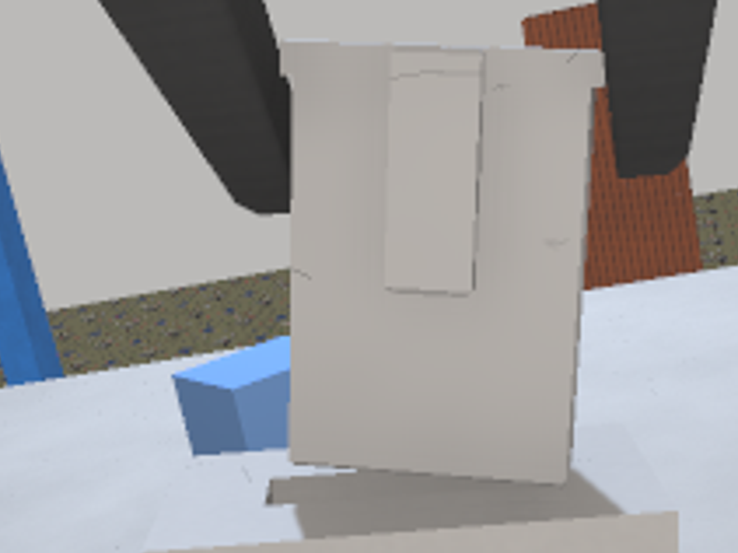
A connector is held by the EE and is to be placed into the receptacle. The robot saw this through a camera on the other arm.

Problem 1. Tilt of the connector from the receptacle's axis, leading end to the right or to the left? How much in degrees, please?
6° left

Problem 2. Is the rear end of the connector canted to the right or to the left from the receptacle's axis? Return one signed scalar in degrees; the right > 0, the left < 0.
6

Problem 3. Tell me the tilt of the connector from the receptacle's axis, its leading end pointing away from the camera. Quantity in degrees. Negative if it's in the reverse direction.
0

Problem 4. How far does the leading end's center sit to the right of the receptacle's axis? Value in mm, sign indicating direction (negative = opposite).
2

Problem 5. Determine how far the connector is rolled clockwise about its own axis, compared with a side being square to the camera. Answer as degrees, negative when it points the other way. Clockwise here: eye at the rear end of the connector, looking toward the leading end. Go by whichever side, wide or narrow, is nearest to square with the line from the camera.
9

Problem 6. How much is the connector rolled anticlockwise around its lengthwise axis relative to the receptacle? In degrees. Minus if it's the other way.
-12

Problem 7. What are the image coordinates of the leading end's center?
(431, 465)

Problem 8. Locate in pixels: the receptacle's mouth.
(405, 481)

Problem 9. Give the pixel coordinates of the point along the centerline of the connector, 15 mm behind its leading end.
(440, 237)

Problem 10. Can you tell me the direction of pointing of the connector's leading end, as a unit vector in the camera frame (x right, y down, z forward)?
[-0.03, 0.96, 0.28]

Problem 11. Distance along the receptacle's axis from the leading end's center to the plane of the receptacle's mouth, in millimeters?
1 mm

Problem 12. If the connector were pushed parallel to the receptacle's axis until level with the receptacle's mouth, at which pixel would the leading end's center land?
(432, 480)

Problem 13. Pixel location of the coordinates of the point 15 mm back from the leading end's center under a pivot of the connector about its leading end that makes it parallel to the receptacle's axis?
(415, 238)
